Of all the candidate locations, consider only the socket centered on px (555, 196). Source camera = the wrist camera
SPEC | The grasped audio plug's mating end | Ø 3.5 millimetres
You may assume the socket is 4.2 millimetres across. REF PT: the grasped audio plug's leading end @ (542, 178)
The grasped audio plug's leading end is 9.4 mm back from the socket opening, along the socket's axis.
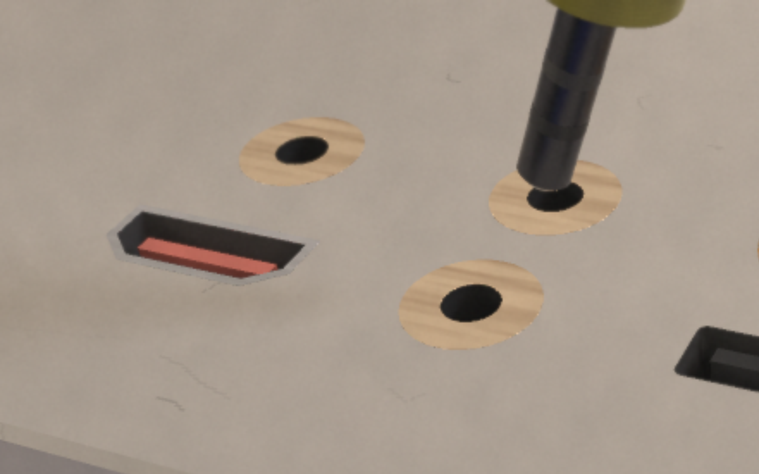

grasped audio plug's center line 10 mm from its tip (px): (581, 37)

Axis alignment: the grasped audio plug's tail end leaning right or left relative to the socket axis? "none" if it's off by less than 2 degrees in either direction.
right

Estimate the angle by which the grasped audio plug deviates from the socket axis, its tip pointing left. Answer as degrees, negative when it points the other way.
19
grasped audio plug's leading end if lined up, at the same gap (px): (539, 78)

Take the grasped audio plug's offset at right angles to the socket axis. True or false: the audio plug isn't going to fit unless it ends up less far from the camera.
False

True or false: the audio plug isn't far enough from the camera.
True
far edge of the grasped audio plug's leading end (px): (541, 165)

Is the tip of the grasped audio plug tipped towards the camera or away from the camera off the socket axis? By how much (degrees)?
7 degrees away
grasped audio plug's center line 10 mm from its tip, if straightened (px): (520, 25)
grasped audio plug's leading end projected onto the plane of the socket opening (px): (559, 300)
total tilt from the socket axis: 20 degrees
